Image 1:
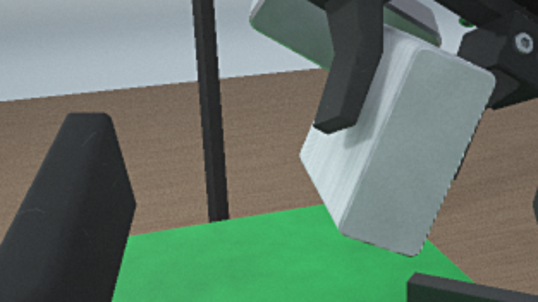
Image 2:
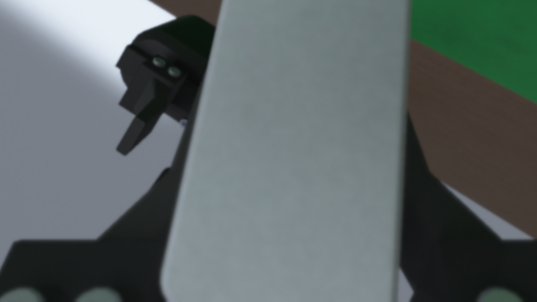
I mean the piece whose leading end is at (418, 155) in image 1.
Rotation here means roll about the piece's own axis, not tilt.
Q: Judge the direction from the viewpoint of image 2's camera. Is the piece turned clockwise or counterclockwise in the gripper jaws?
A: Clockwise

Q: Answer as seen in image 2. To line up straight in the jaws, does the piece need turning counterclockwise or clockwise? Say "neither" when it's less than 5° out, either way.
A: Counterclockwise

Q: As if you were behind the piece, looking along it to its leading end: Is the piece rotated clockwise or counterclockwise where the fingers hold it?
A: Clockwise
